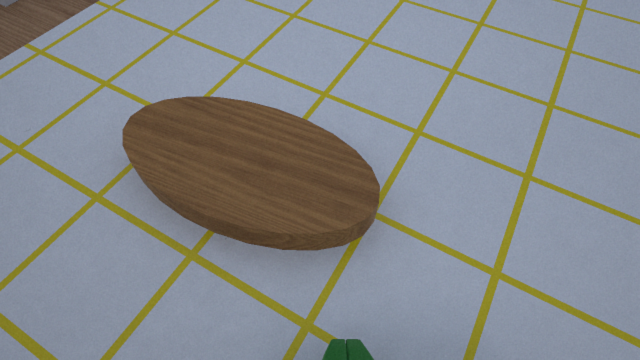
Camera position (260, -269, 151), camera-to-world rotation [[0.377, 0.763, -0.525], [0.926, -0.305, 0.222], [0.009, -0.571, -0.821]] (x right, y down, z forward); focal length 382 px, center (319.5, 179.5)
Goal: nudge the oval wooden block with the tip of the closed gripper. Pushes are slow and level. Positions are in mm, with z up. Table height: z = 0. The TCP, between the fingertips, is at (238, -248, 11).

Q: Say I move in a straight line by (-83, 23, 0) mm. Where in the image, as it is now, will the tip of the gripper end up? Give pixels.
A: (318, 151)

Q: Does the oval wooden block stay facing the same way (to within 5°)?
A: No.
